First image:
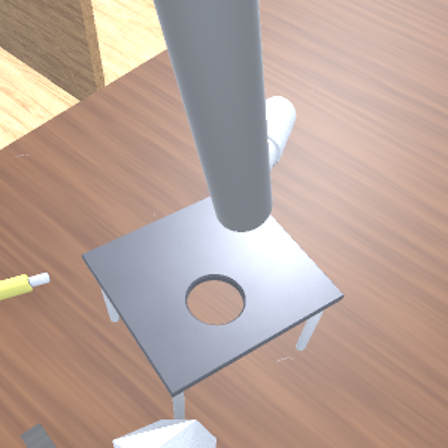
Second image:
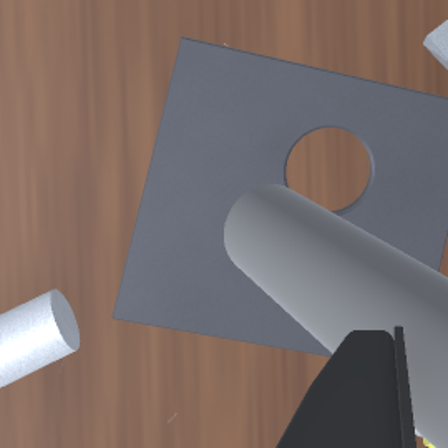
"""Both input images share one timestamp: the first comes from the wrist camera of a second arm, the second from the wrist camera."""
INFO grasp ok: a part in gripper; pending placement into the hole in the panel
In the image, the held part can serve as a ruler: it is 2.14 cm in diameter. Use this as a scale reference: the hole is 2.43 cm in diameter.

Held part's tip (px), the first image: [243, 205]
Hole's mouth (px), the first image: [215, 299]
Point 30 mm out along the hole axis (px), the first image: [219, 252]
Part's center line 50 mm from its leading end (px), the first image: [224, 100]
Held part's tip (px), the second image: [267, 229]
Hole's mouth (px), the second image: [329, 171]
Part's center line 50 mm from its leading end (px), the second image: [361, 297]
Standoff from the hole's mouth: 34.9 mm
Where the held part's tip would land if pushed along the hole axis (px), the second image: [261, 195]
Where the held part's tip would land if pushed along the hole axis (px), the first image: [234, 265]
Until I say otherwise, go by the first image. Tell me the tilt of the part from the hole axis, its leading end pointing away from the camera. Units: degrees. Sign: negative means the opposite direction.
14
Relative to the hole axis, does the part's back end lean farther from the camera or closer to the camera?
Closer
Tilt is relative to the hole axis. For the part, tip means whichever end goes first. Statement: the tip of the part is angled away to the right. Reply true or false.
true
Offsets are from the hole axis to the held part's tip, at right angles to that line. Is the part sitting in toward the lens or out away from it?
out
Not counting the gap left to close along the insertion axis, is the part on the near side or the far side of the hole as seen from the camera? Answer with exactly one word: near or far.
far
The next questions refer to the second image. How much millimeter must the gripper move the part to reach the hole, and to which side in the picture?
19.0 mm to the right
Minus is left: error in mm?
-19.0 mm
